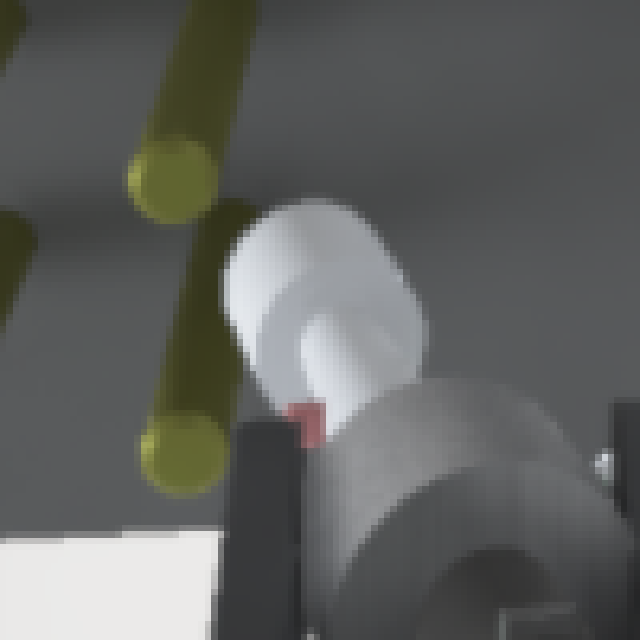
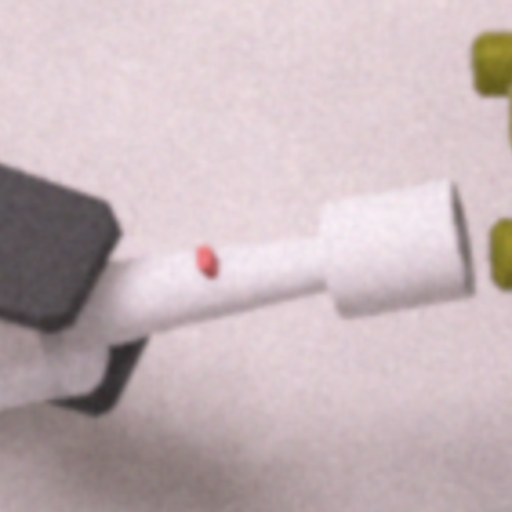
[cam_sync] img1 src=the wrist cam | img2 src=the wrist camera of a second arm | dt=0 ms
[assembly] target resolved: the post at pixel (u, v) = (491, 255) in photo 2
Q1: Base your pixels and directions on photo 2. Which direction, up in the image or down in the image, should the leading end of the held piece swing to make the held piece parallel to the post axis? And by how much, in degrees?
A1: 8.2° down
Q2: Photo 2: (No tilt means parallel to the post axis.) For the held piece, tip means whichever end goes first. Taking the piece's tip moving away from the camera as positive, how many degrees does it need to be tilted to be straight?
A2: 10.9°
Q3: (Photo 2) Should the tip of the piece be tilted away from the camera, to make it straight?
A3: Yes
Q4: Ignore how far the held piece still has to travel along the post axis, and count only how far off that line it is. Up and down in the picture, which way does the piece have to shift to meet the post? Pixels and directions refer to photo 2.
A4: Down
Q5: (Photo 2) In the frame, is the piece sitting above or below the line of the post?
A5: Above
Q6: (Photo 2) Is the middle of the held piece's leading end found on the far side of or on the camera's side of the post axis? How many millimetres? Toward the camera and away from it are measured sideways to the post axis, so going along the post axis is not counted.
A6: 12.7 mm to the far side
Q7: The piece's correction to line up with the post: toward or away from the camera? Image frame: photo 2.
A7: Toward
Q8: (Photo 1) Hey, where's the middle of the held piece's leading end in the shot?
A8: (306, 279)
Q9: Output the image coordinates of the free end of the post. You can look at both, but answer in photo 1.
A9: (172, 185)
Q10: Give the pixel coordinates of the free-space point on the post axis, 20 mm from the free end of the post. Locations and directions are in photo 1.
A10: (142, 287)
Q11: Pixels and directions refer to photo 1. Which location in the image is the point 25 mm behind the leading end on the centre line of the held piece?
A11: (372, 403)
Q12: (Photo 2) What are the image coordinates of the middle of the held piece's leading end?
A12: (463, 238)
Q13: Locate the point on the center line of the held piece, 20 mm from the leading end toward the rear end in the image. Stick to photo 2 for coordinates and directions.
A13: (281, 271)
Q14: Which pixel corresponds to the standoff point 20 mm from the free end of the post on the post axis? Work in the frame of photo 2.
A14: (279, 262)
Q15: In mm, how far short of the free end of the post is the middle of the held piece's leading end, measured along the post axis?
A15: 1.6 mm
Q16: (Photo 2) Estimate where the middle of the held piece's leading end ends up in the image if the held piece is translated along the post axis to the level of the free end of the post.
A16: (478, 237)
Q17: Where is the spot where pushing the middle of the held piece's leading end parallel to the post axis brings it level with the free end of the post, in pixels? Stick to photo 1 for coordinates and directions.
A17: (307, 272)
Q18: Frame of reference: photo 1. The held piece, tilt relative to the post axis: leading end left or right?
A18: left
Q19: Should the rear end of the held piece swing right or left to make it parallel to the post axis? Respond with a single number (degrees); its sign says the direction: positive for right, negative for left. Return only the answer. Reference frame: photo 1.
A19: -12.6
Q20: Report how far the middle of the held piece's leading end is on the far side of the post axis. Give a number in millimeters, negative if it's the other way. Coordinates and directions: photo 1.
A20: 5.1
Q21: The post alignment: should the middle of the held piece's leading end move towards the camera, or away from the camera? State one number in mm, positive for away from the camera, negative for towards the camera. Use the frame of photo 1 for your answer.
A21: -5.1
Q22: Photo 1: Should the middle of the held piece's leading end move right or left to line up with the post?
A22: left
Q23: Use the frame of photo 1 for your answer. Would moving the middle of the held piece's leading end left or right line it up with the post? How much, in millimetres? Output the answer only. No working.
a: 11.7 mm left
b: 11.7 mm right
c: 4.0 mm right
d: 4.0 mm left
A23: a
